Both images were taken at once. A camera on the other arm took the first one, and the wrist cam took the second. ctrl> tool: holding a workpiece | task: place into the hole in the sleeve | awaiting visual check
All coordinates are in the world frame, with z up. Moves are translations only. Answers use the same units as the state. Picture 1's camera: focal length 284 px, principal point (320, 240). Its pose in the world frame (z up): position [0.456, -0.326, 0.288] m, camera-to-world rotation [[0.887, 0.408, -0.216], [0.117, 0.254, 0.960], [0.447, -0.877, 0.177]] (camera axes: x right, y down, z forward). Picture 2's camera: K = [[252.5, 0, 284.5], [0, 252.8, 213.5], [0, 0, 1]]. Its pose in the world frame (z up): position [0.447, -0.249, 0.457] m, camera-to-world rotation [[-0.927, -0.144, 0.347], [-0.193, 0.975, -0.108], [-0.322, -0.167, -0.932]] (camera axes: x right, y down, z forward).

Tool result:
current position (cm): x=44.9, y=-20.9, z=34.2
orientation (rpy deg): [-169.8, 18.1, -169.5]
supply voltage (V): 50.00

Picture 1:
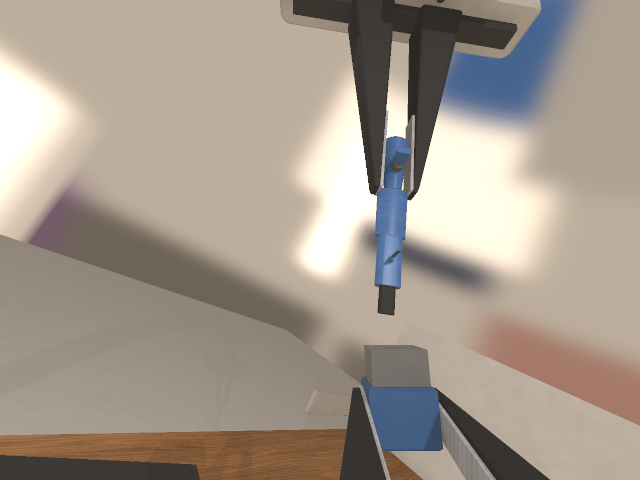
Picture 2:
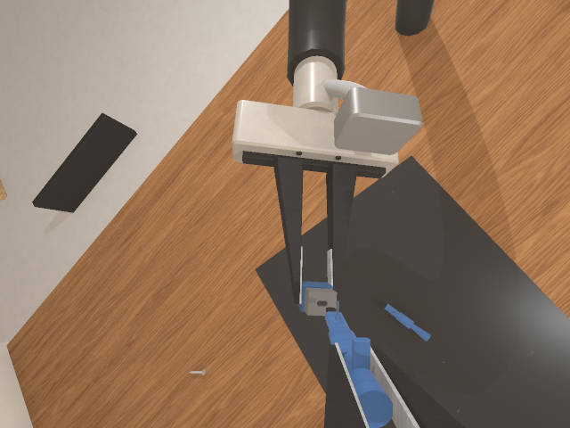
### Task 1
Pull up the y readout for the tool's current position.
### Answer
-20.9 cm
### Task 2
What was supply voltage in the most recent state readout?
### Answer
50.00 V
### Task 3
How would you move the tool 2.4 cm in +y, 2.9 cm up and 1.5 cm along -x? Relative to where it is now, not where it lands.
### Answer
x=-1.5, y=2.4, z=2.9
